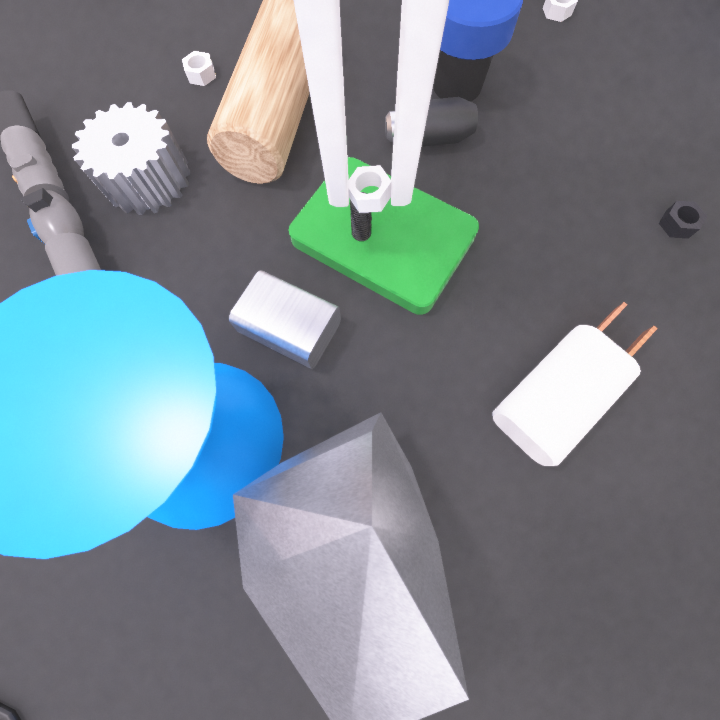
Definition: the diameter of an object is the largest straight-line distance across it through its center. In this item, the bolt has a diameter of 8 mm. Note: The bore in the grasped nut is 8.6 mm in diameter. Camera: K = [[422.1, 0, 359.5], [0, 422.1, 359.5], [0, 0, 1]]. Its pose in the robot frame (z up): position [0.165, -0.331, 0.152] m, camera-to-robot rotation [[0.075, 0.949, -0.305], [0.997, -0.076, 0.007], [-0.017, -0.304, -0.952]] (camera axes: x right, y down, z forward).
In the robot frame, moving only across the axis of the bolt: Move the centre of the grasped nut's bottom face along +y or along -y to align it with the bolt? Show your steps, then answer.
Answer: Move right ≈ -3.4 mm, along [0.07, 1.00, 0.00]
Move to the far side ≈ 2.2 mm, along [-1.00, 0.07, 0.00]
y: -3.4 × 1.0 + 2.2 × 0.07 = -3.2 mm
=> -y

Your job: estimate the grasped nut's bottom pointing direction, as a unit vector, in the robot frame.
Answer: [0.00, 0.11, -0.99]

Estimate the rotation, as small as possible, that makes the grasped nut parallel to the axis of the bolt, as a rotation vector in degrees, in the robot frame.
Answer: [-7, 0, 0]

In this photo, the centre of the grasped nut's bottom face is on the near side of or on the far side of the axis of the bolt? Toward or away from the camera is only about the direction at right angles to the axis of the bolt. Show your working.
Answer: Bottom at (370, 196), bolt at (360, 200)
Gap along the axis ≈ 4.8 mm
Pushed straight on, it lands at (370, 205)
Its miss has a component of 5.3 px to the near side
Scale that way ≈ 2.4 px/mm
Offset = 5.3 / 2.4 = 2.2 mm
=> Near side

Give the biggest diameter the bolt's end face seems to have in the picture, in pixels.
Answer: 22 px

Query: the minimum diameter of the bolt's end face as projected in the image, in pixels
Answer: 18 px

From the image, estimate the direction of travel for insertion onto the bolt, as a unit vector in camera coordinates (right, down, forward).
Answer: [0.02, 0.30, 0.95]

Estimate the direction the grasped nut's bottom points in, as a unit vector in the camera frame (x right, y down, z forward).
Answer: [0.13, 0.30, 0.95]

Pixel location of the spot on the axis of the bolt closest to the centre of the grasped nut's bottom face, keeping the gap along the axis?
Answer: (360, 191)
